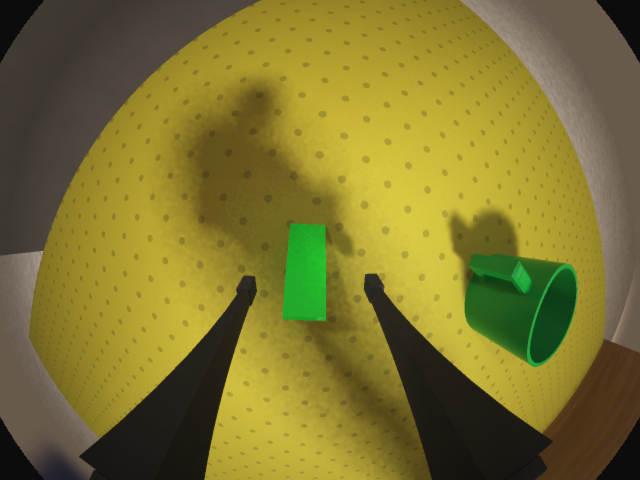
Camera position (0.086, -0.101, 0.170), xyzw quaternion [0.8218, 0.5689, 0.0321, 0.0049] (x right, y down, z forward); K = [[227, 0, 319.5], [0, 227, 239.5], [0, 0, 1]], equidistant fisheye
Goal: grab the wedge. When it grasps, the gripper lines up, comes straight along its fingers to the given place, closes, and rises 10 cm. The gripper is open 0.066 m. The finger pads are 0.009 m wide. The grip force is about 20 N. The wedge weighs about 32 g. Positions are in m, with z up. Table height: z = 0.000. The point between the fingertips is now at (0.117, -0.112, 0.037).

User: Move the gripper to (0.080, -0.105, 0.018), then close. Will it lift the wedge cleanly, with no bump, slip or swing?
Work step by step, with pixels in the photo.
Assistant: Open fingertips: (252, 223) and (349, 222)
Their height above the table: 0.018 m
Way in: clear.
Between the pads: nothing. They close 0.012 m to the side of it.
Answer: No.

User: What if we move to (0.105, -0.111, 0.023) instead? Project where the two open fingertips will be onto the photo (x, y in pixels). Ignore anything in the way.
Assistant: (255, 262) and (354, 260)

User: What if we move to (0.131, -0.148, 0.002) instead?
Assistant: (234, 303) and (316, 304)

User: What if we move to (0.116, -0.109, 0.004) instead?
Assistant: (270, 271) and (357, 269)

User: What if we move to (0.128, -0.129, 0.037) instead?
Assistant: (240, 308) and (344, 308)

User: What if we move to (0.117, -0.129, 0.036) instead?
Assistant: (232, 292) and (338, 292)
